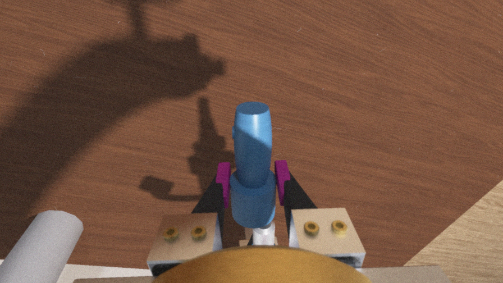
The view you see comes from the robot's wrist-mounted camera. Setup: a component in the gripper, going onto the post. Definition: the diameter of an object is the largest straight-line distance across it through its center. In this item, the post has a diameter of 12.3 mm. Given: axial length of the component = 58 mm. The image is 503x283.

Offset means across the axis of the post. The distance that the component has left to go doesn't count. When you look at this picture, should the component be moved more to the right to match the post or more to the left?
right

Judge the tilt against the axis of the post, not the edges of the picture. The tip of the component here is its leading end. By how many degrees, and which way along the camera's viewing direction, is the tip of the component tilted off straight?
5° toward the camera

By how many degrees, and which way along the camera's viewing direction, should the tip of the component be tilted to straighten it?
5° away from the camera

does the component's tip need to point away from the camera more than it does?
yes
